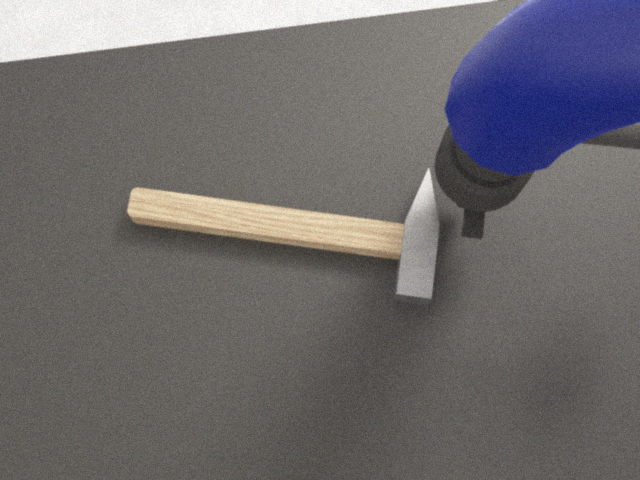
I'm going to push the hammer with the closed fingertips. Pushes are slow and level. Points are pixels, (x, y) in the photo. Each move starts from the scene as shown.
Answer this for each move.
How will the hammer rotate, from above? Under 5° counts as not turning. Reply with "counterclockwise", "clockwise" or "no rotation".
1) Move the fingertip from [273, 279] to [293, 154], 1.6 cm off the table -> clockwise
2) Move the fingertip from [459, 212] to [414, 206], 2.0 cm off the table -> counterclockwise
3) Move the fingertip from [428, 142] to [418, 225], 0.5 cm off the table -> clockwise
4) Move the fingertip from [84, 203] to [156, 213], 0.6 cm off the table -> no rotation
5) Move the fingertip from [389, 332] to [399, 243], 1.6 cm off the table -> no rotation
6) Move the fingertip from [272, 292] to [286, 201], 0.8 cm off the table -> clockwise
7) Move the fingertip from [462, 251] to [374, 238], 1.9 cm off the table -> no rotation
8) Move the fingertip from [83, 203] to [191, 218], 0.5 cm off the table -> no rotation
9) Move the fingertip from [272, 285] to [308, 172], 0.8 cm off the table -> clockwise
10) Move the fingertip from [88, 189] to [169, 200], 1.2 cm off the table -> no rotation
